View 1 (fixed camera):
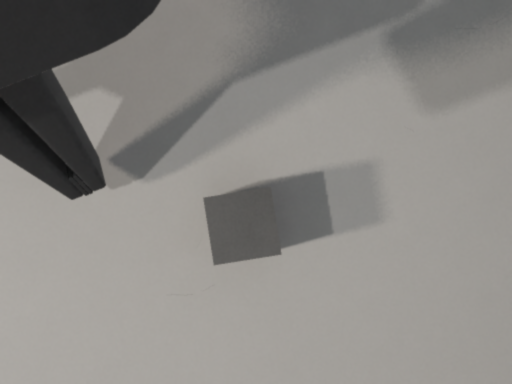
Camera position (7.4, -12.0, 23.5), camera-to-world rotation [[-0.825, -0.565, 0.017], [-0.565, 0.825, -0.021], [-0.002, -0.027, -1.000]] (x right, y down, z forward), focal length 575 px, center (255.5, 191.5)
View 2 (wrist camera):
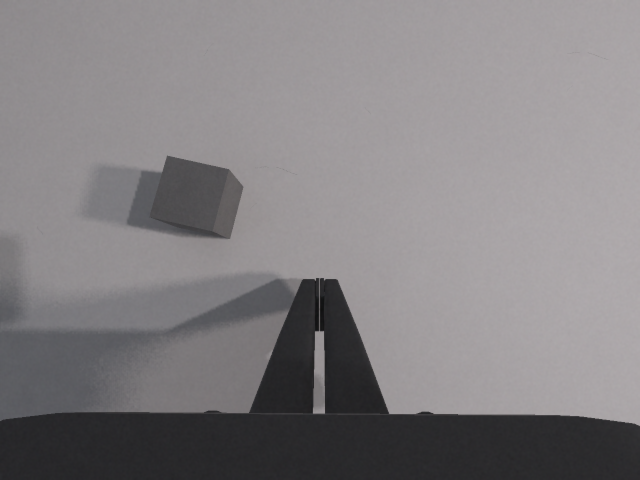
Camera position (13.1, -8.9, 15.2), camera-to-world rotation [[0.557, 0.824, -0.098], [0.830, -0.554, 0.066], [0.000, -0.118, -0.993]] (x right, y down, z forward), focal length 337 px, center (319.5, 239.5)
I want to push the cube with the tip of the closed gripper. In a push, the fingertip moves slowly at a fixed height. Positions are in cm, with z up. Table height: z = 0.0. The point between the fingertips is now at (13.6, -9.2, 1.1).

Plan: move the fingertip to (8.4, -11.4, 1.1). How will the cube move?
It slides, and turns clockwise by about 25° (seen from above).

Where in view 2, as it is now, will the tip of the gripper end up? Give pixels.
(208, 220)

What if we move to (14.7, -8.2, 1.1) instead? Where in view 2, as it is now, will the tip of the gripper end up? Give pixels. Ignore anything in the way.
(355, 303)

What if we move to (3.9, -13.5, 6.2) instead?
(2, 101)
